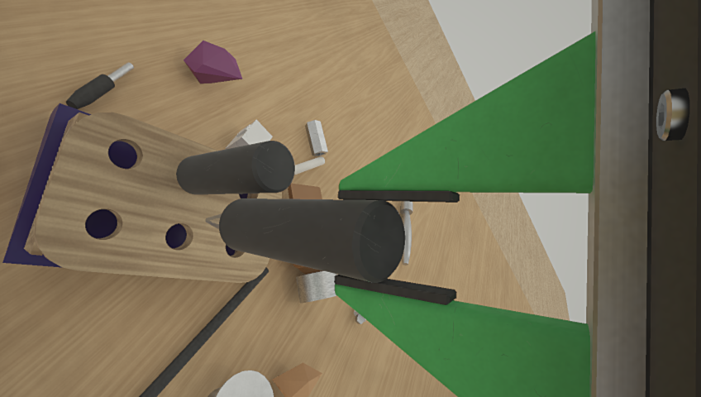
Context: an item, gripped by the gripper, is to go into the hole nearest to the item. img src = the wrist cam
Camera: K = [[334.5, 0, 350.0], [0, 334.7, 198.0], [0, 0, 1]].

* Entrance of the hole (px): (179, 236)
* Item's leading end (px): (208, 220)
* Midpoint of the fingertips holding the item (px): (342, 236)
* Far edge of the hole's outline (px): (192, 238)
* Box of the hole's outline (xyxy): [165, 223, 193, 250]
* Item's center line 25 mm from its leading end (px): (239, 224)
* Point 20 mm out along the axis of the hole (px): (200, 240)
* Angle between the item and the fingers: 11 deg
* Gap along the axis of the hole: 23.3 mm
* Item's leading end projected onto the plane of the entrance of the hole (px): (182, 218)
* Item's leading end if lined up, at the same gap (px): (204, 240)

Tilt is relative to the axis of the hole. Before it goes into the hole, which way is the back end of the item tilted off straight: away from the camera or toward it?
The back end is tilted 3° toward the camera.

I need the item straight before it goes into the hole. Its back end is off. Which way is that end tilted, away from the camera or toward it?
Toward the camera.

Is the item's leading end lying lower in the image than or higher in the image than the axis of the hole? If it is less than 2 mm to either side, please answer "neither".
Higher

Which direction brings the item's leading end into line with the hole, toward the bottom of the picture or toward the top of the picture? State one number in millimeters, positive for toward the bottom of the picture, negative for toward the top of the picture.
8.1
